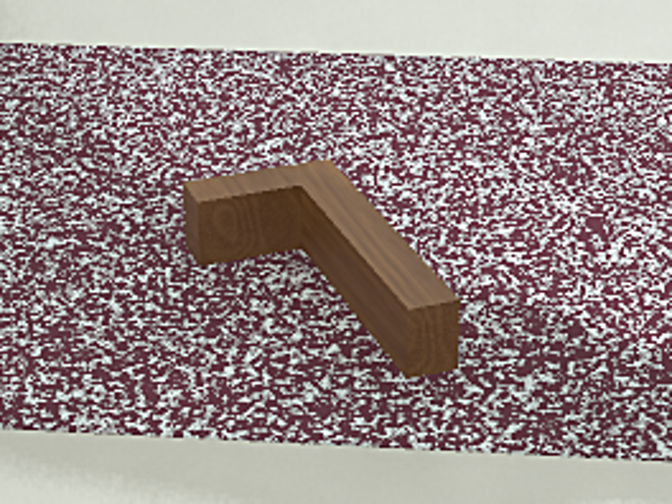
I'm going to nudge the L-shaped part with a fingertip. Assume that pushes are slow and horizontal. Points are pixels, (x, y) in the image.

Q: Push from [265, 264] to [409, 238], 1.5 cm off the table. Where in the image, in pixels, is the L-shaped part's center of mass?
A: [333, 248]

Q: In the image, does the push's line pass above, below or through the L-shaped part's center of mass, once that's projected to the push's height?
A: Below it

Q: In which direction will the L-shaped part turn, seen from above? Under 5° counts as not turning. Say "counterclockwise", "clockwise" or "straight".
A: counterclockwise
